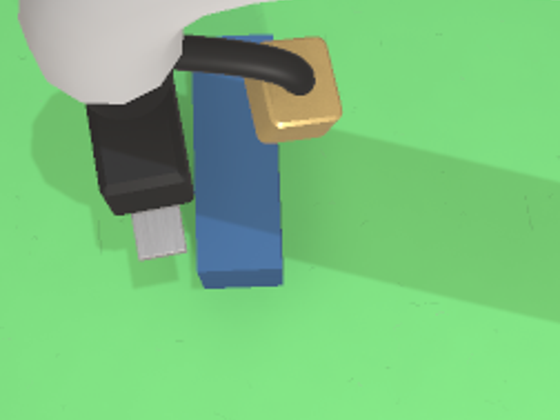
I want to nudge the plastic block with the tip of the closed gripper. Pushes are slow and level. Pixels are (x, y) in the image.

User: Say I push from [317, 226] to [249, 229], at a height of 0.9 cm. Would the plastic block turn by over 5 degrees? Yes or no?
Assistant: Yes
